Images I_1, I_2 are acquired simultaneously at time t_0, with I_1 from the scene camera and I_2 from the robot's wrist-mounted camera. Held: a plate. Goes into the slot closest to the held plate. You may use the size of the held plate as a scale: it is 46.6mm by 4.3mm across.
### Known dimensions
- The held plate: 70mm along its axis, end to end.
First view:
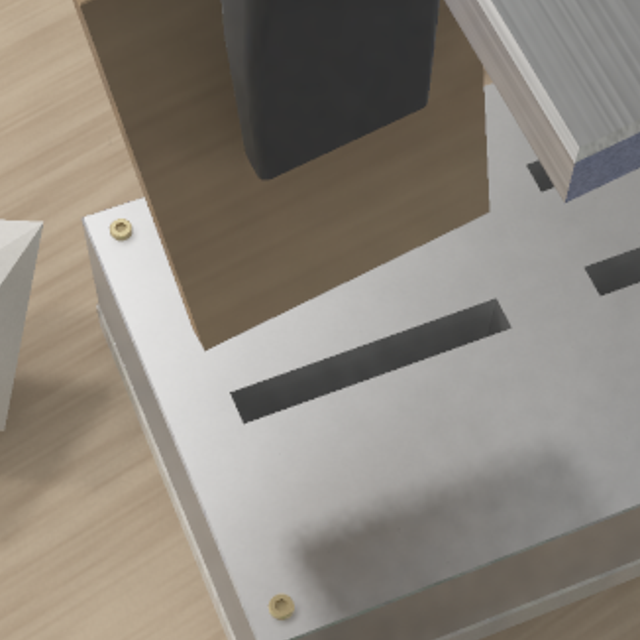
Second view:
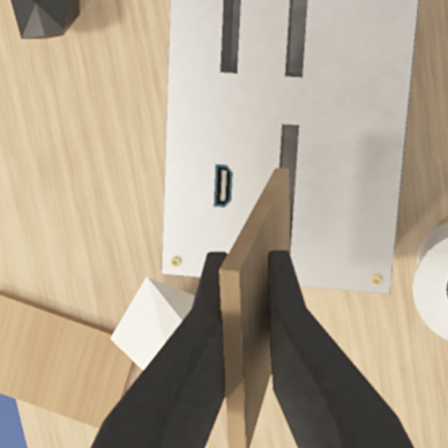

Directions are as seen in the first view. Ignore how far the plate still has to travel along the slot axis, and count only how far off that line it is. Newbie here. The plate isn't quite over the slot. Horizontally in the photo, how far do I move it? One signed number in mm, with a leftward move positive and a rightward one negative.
-5.9 mm
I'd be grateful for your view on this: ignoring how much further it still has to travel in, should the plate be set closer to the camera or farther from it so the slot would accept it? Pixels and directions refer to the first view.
farther
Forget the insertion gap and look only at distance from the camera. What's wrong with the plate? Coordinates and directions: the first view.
Too close to the camera.
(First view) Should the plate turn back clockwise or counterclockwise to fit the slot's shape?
clockwise
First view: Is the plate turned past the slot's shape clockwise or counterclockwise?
counterclockwise
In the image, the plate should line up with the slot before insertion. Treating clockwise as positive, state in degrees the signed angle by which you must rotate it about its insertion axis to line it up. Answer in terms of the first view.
+3.9°
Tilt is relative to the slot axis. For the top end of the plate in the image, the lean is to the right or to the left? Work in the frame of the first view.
left
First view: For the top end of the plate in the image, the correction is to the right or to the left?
right
